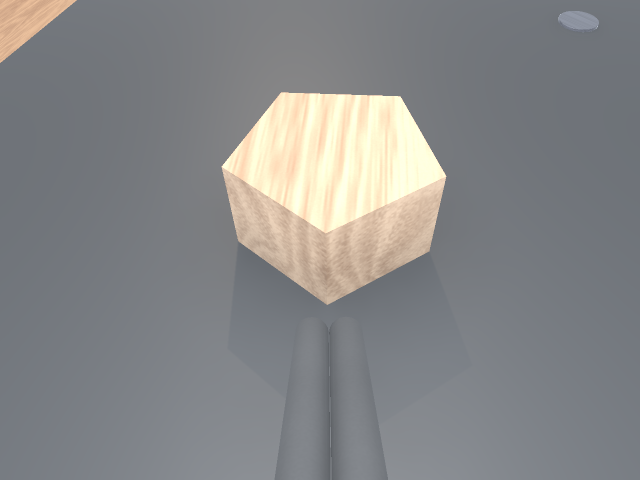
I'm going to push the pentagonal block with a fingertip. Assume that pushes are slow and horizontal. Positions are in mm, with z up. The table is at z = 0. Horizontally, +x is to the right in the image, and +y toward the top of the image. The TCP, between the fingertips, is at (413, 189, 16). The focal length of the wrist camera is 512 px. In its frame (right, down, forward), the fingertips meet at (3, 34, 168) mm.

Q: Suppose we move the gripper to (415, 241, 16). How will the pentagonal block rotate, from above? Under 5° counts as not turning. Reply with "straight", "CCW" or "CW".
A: straight

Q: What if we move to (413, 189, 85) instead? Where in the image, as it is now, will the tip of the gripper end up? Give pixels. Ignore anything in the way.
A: (326, 191)

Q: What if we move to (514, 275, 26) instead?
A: (570, 143)

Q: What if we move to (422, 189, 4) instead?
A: (355, 359)
